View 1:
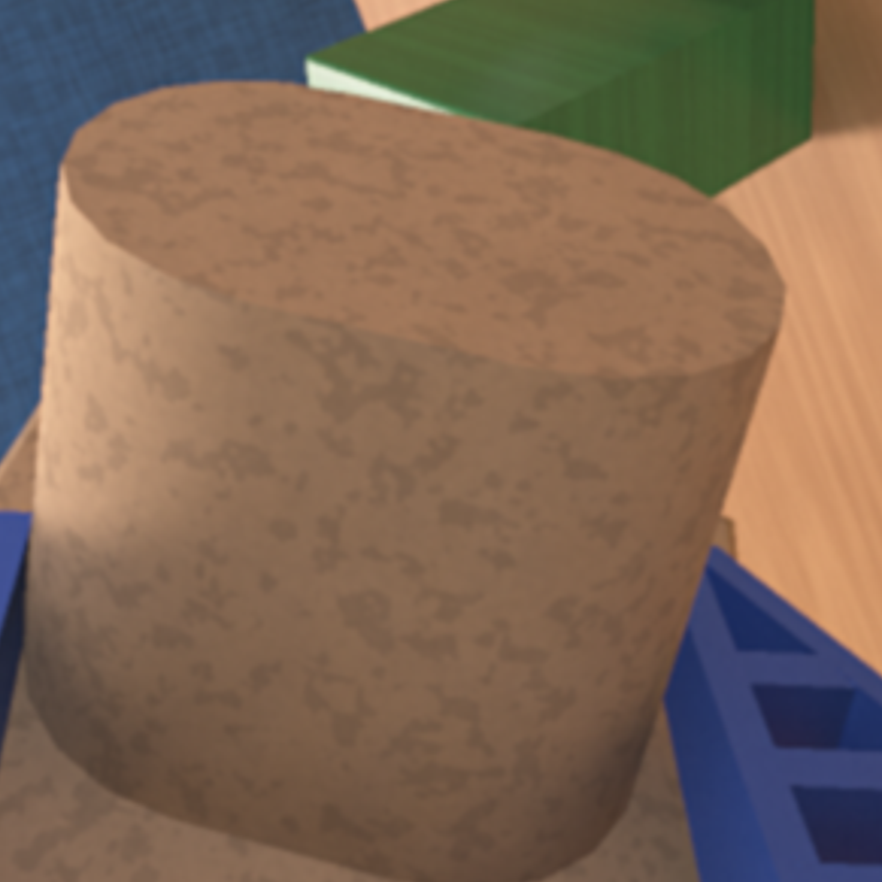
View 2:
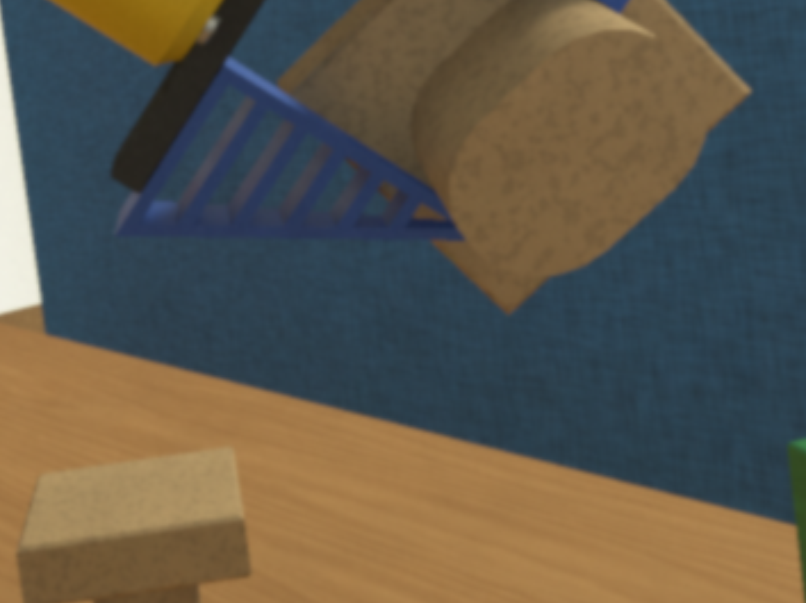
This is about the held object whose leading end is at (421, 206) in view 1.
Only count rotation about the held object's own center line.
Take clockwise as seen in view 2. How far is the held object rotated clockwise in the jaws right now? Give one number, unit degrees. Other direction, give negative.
11
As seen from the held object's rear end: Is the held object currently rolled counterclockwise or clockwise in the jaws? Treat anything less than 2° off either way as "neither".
counterclockwise
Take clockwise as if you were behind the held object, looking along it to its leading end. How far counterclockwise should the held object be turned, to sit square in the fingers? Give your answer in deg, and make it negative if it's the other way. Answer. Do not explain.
-11
